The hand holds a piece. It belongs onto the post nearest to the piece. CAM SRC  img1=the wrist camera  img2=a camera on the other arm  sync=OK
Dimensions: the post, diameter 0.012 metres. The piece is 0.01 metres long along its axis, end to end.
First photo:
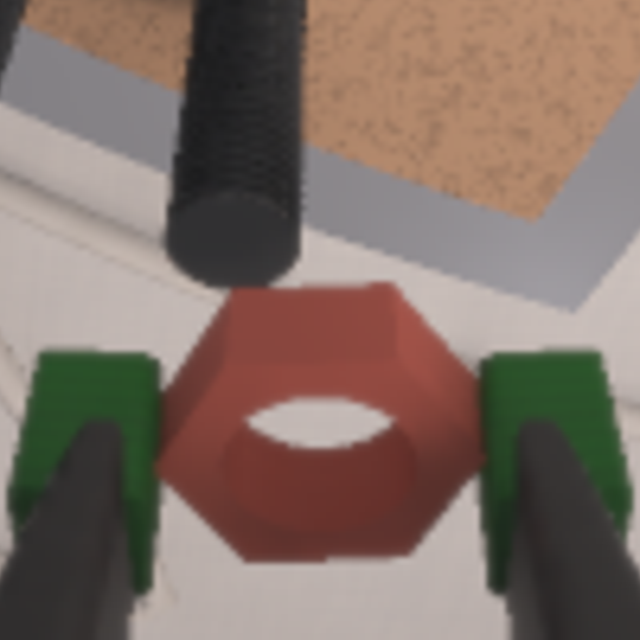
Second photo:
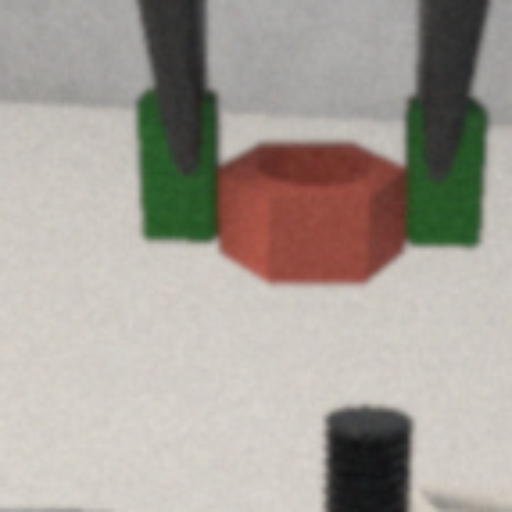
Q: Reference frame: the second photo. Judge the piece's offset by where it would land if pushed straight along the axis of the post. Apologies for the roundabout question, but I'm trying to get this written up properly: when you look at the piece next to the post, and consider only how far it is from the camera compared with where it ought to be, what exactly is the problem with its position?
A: It's too close to the camera
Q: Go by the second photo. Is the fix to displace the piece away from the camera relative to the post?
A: Yes
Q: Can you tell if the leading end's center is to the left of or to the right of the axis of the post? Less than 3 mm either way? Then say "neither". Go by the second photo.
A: Left
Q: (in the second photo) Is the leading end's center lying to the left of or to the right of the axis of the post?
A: Left
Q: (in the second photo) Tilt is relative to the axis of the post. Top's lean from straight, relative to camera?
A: 8° toward the camera.
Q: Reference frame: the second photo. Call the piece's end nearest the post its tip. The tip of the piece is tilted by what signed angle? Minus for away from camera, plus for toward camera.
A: -8°
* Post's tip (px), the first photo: (231, 247)
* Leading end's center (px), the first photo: (320, 384)
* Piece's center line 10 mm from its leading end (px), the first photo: (320, 466)
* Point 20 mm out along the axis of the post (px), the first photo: (219, 406)
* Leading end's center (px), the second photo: (312, 254)
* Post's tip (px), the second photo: (368, 418)
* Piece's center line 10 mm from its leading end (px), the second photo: (313, 169)
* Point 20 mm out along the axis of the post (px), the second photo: (372, 259)
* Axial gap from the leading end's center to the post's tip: 21.4 mm
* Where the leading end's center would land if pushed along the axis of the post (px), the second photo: (312, 428)
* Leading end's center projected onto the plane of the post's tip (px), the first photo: (320, 212)
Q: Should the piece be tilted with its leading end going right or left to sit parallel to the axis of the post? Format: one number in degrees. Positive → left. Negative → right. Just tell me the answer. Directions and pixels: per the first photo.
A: 0
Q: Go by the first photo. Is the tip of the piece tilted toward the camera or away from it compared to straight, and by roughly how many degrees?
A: Away from the camera, 8°
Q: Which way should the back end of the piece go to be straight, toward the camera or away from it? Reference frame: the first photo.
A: Away from the camera, by 8°.
